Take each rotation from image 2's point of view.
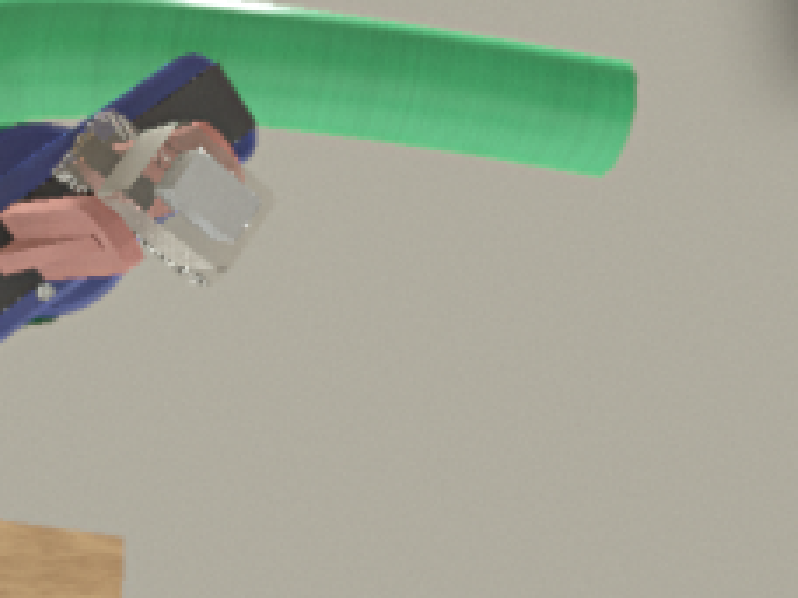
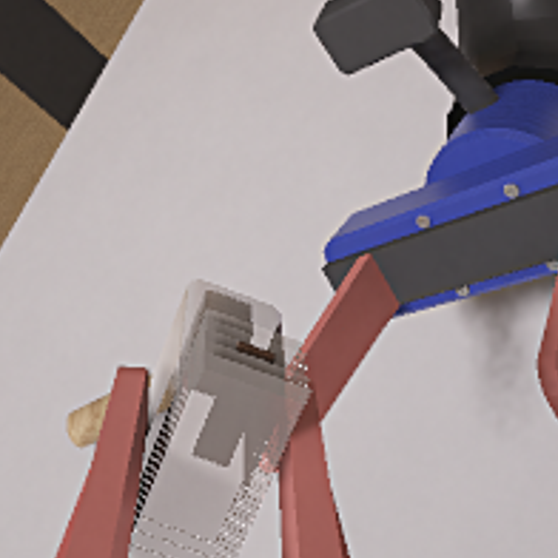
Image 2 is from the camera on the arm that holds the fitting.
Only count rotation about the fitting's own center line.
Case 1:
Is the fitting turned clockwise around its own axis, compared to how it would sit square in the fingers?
Yes

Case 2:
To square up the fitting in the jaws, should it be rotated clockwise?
No
